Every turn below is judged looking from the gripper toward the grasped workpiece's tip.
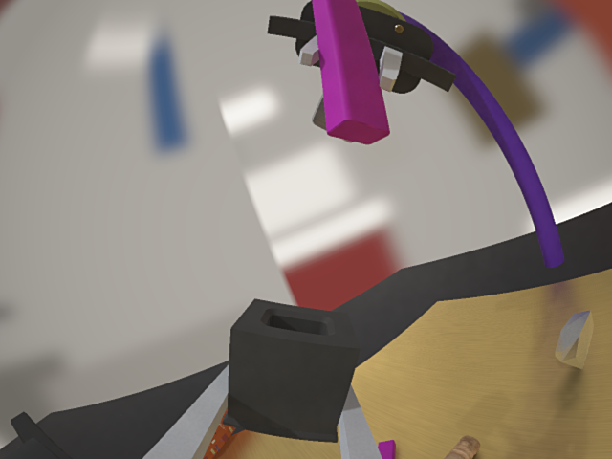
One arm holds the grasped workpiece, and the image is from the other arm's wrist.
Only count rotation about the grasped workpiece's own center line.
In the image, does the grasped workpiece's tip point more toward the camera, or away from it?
toward

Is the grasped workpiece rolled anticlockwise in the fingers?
yes

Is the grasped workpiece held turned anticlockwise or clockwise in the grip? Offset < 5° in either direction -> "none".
anticlockwise
